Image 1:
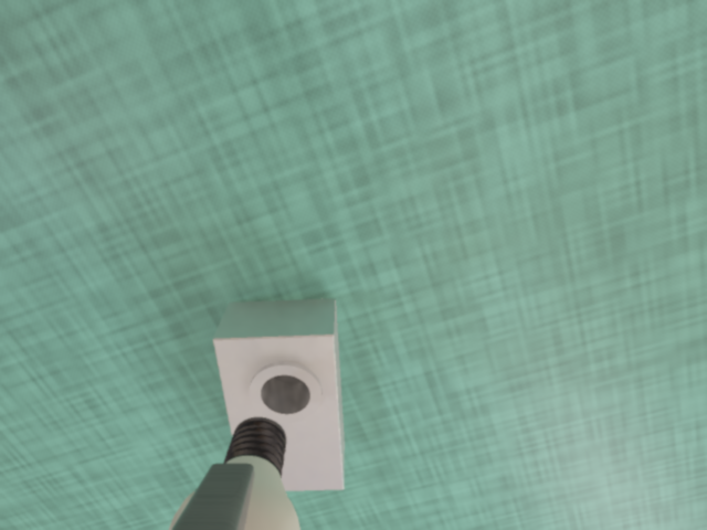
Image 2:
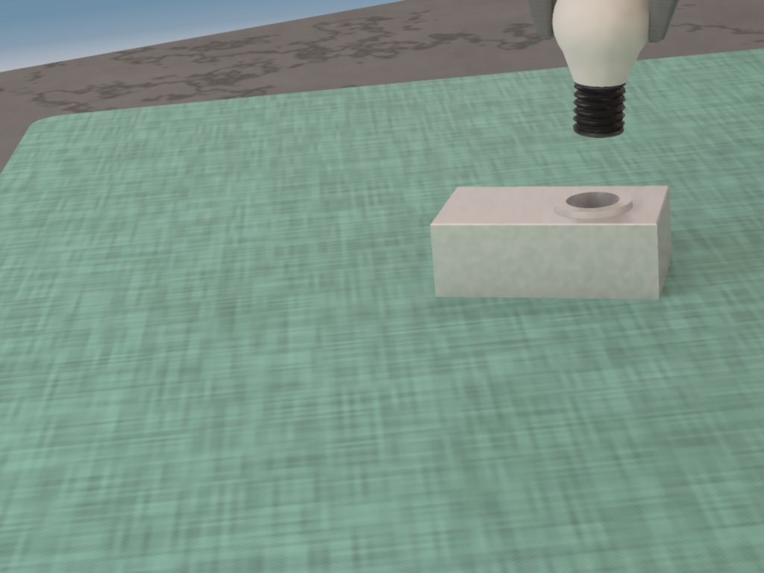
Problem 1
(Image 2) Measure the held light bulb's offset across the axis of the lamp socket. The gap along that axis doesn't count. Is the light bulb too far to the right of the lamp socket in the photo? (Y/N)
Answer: Y
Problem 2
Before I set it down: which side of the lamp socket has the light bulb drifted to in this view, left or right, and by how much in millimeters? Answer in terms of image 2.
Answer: Right, 2.8 millimeters
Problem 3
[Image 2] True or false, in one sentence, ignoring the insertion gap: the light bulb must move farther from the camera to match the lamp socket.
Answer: False, it must not move farther from the camera.
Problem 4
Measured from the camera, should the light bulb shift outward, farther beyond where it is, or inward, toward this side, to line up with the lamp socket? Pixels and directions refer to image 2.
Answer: Inward
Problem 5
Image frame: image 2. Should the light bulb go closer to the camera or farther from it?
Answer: Closer
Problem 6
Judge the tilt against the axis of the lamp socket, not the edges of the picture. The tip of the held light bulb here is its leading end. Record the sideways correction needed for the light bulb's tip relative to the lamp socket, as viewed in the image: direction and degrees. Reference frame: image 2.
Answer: Right, 4°
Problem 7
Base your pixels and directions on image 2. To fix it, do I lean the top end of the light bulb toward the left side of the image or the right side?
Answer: Left side
